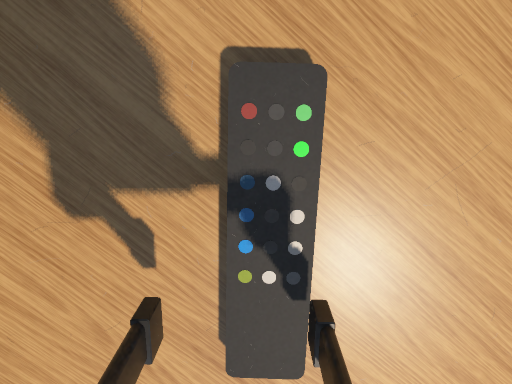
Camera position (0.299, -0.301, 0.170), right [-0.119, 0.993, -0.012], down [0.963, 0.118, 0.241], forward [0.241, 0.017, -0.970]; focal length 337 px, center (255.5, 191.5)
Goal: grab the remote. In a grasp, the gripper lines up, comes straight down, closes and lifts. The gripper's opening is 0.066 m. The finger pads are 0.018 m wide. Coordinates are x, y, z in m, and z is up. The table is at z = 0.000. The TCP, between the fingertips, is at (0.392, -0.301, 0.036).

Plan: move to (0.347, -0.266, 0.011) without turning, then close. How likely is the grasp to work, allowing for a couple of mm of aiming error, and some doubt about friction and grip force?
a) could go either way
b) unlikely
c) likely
b

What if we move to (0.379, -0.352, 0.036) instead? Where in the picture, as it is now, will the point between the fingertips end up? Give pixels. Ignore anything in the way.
(123, 279)

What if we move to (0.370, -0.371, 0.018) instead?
(99, 240)

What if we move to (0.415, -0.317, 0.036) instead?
(198, 357)

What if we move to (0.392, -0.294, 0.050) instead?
(250, 342)
